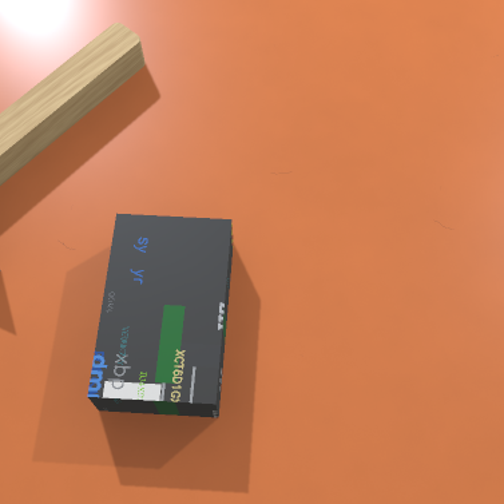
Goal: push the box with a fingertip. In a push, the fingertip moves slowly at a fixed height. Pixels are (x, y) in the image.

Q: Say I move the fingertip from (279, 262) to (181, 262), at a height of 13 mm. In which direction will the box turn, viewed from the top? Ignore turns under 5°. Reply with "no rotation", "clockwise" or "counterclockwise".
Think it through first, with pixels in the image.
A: In the image, it goes mostly left.
The center of mass is at (166, 313).
The push's line passes above the center of mass.
Pushing left, above the center of mass, turns it counterclockwise.
Answer: counterclockwise
